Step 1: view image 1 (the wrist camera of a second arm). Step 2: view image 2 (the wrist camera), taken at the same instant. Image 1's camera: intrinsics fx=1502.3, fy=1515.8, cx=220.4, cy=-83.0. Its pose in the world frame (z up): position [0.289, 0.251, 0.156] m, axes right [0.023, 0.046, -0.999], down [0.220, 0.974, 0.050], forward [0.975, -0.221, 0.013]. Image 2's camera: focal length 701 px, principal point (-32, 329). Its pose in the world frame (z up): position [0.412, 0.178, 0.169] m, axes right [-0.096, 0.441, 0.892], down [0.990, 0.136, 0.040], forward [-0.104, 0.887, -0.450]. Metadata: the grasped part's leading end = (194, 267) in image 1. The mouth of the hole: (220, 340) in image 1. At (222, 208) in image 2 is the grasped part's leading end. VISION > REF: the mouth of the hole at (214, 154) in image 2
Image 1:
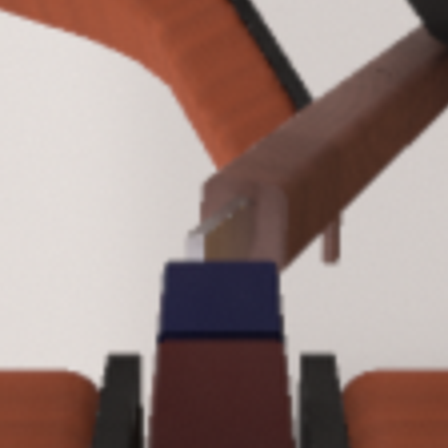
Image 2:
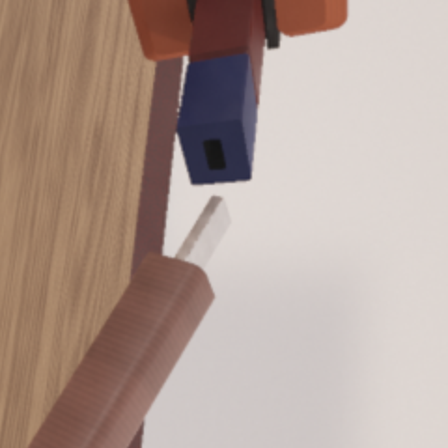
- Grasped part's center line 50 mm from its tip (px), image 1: (398, 94)
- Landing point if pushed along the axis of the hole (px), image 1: (192, 322)
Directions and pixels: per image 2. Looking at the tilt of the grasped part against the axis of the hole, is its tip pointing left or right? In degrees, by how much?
Right, 21°
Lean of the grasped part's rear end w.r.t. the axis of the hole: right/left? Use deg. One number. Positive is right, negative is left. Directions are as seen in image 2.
-21
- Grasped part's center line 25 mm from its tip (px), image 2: (99, 411)
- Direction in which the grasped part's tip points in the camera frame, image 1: [-0.37, 0.12, -0.92]
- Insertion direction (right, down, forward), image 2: [0.25, -0.87, 0.43]
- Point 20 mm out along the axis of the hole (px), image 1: (220, 220)
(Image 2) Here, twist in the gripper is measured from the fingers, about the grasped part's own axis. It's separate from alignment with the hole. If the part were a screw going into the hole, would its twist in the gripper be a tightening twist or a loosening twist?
It would be a loosening twist of 34 degrees.
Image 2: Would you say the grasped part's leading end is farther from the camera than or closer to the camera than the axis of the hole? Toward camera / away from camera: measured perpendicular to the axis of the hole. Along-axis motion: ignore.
Closer
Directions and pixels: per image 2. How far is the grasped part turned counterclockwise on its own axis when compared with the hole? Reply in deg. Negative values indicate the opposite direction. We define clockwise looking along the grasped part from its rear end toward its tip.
3
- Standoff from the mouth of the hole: 8.5 mm
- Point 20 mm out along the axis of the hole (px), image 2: (194, 309)
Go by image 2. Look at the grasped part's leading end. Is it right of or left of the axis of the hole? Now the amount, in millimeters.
Right, 1.4 mm
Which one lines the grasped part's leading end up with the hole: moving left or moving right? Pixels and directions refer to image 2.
Left
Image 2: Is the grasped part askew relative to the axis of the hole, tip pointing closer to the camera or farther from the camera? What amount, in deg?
Closer, 7°
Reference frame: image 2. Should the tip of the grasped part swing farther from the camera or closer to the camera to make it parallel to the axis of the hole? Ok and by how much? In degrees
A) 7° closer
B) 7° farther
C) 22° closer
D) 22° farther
B
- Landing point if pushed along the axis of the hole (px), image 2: (229, 146)
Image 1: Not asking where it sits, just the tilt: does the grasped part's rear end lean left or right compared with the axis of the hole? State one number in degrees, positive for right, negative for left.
22
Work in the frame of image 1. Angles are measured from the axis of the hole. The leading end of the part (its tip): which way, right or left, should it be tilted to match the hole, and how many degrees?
Right, 22°
